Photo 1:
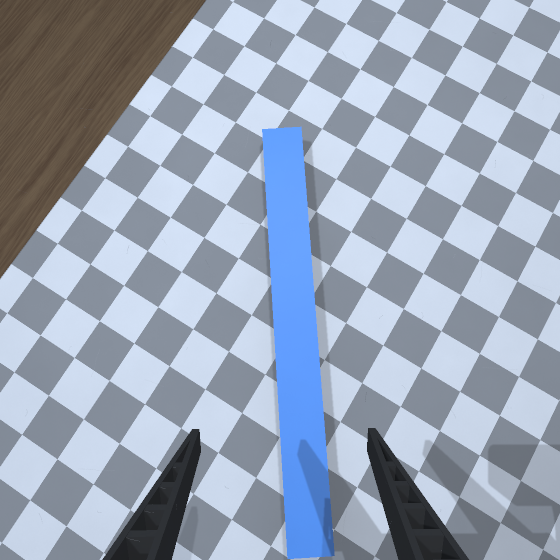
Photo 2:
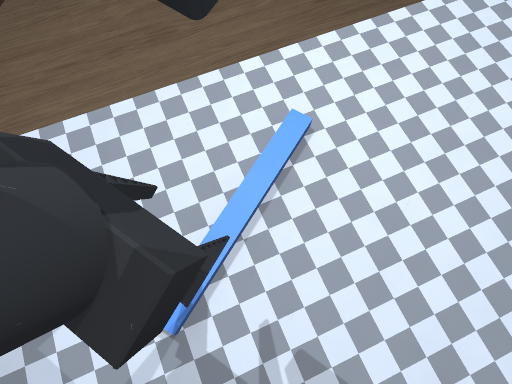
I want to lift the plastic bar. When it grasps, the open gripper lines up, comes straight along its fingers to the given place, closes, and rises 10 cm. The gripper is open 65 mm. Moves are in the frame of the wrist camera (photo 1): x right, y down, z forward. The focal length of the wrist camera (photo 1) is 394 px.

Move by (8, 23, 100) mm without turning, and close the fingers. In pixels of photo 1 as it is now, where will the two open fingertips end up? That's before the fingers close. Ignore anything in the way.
(244, 412) and (345, 412)

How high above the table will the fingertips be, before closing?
7 mm

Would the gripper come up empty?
No

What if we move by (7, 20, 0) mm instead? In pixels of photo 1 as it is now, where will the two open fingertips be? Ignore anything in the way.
(219, 490) and (386, 489)

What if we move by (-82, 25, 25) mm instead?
(31, 472) and (174, 471)
